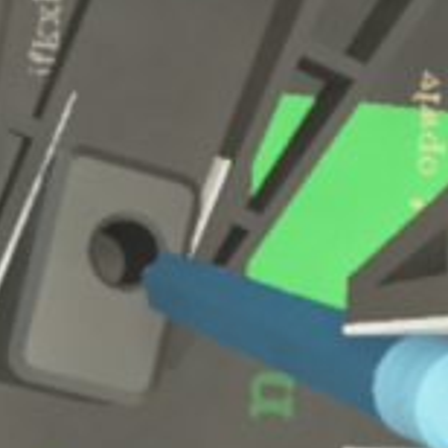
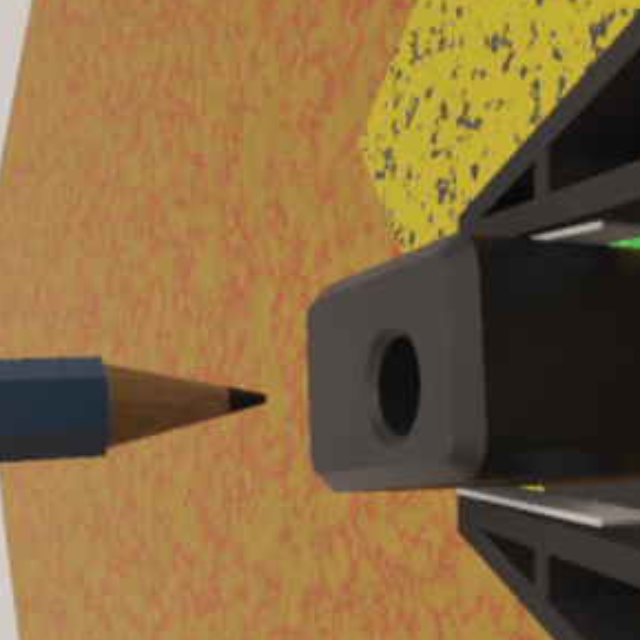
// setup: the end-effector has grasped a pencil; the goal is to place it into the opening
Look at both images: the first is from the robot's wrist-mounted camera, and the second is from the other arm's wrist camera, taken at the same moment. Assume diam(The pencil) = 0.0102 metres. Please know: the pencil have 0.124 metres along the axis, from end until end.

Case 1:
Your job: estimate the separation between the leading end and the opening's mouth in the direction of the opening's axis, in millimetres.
13 mm

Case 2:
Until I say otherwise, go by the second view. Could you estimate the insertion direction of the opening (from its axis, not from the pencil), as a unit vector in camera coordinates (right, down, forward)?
[0.85, 0.02, 0.52]

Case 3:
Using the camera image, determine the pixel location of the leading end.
[265, 398]

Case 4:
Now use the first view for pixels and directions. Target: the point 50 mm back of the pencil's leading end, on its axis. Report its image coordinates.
[238, 310]

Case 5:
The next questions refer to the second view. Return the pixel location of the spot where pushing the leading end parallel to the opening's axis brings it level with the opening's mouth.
[374, 399]

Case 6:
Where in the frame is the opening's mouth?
[391, 385]

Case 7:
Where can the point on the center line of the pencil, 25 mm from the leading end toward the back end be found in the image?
[16, 410]

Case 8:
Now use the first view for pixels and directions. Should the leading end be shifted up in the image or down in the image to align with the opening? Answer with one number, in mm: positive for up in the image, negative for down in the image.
4

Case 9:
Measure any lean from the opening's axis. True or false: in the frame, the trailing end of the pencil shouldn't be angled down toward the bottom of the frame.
True

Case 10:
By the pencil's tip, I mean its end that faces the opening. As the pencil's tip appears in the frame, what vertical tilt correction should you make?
Tip tilted down

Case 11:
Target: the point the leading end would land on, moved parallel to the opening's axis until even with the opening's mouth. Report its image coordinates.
[128, 277]

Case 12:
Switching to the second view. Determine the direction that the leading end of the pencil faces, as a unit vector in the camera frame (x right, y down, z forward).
[0.92, -0.04, 0.39]

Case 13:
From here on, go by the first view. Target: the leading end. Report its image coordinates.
[147, 272]

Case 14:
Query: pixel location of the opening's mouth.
[128, 251]

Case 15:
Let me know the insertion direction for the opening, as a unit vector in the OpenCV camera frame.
[-0.34, 0.01, 0.94]
